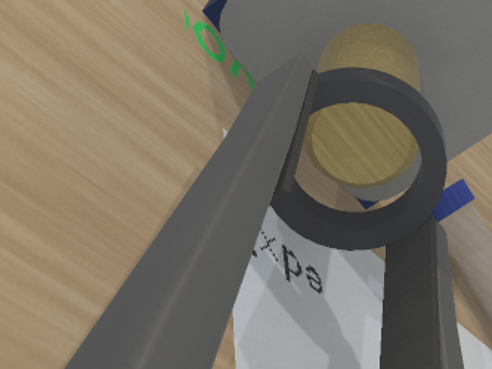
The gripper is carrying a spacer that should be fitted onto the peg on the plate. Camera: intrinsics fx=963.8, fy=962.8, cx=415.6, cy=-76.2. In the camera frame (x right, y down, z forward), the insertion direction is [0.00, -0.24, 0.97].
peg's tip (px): [361, 139]
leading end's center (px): [354, 151]
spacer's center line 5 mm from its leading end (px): [353, 164]
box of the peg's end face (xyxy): [311, 93, 410, 183]
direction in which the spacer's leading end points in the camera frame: [0.00, -0.24, 0.97]
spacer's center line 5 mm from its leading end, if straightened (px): [353, 164]
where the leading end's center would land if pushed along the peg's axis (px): [355, 147]
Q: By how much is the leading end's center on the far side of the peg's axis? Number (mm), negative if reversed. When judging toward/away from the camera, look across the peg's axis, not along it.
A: +1.8
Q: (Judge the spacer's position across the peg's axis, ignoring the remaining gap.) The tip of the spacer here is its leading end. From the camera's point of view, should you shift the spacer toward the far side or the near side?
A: The near side
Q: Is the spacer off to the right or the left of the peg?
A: It's off to the left.
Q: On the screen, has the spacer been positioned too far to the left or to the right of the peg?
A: It has been positioned too far to the left.
